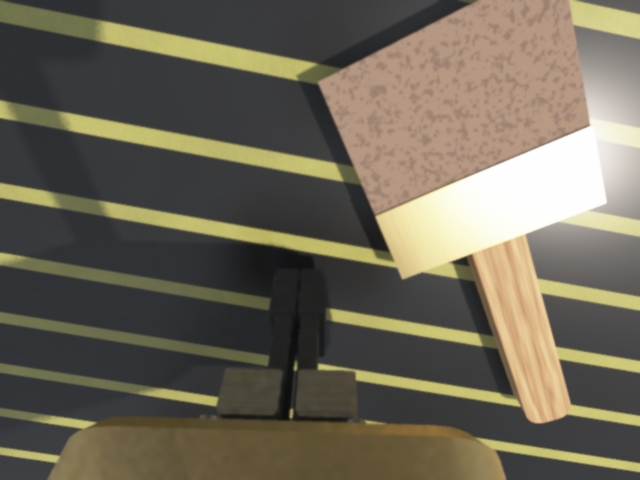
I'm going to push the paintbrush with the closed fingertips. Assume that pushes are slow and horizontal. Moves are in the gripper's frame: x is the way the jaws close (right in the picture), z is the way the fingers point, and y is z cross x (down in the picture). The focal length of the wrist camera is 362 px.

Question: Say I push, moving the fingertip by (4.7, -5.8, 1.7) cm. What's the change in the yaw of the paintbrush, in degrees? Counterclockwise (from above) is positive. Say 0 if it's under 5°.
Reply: -27
